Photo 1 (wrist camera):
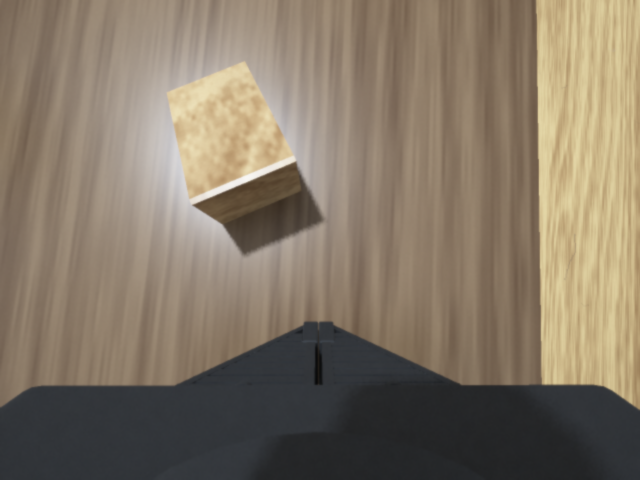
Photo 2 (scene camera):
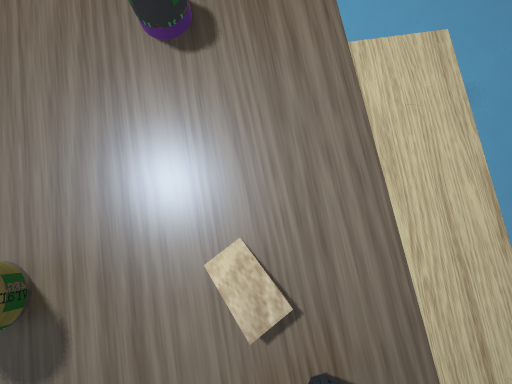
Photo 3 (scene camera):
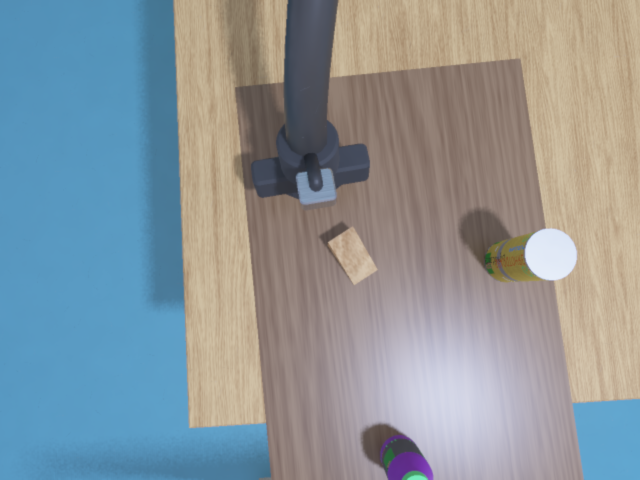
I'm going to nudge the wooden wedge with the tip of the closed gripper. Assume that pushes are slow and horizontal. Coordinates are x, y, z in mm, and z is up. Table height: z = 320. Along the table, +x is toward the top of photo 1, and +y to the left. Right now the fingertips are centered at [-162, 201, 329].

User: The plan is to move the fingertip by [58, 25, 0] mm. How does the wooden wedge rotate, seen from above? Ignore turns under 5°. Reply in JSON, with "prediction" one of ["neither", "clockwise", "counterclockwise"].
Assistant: {"prediction": "neither"}

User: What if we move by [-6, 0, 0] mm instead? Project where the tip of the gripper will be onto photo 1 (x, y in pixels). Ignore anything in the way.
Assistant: [318, 358]
